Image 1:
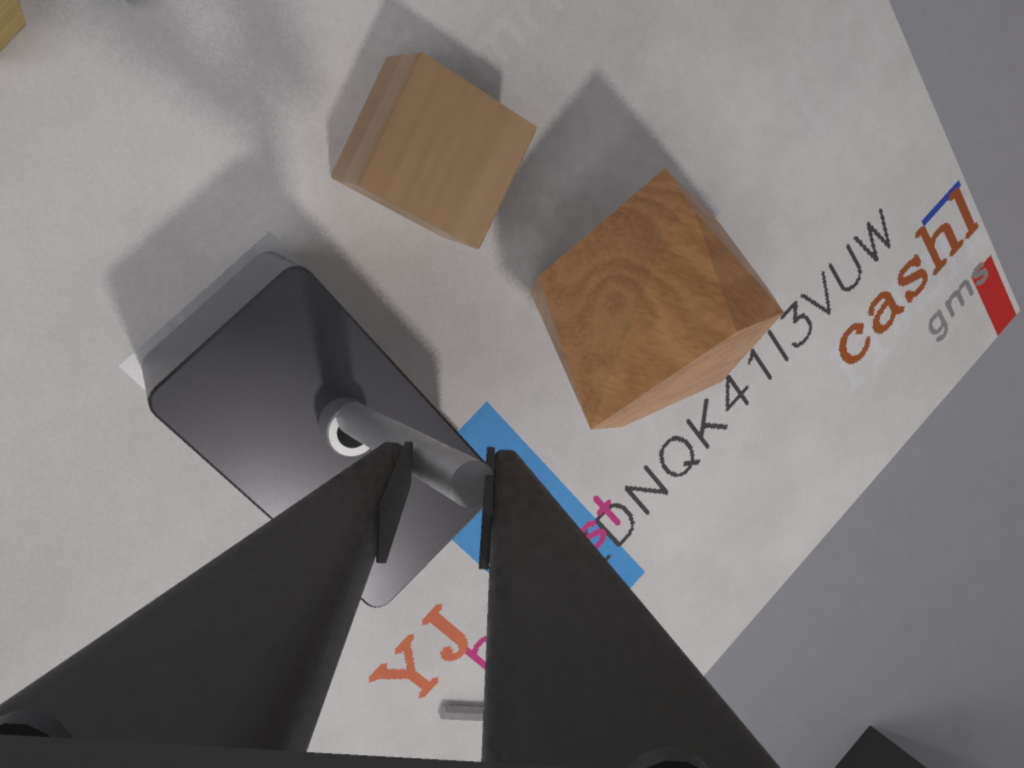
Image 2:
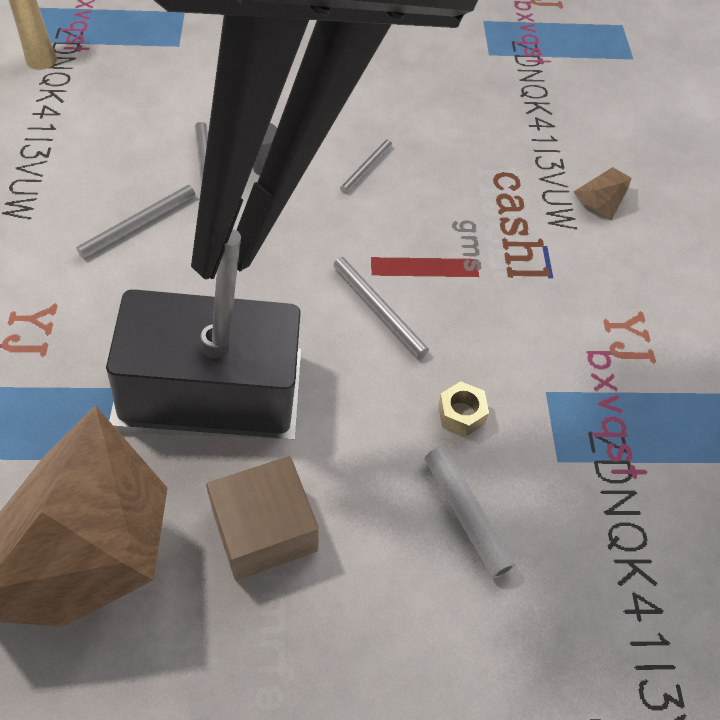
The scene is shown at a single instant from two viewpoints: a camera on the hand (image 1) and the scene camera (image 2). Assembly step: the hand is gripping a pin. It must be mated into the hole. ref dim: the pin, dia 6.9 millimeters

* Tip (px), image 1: (353, 418)
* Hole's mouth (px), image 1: (353, 432)
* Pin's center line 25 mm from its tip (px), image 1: (388, 437)
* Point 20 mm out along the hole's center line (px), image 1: (378, 459)
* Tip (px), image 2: (220, 338)
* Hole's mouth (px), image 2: (214, 335)
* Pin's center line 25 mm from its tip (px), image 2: (223, 304)
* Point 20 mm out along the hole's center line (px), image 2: (214, 303)
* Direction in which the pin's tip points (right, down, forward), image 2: [-0.19, 0.48, 0.86]
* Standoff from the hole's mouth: 1 mm
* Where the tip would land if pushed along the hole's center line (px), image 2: (220, 339)
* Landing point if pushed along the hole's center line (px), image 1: (352, 417)
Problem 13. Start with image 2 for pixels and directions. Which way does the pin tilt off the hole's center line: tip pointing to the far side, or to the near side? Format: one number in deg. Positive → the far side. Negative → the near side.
5.3
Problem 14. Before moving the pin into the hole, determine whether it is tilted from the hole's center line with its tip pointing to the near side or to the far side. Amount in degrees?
5.3° to the far side
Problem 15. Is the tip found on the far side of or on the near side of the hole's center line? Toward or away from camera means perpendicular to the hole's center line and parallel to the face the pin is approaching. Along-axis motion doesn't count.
Near side
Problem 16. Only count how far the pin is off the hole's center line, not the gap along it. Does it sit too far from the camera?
No.
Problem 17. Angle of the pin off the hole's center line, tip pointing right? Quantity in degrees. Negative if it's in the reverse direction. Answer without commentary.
-3.2
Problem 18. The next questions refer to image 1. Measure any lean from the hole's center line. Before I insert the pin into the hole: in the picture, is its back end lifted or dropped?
Lifted
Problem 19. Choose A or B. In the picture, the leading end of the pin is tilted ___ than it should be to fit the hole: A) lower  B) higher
A
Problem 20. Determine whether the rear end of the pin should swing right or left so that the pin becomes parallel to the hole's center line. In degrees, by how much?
1.3° left
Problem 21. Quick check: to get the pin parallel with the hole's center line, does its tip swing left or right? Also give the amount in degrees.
1.3° right
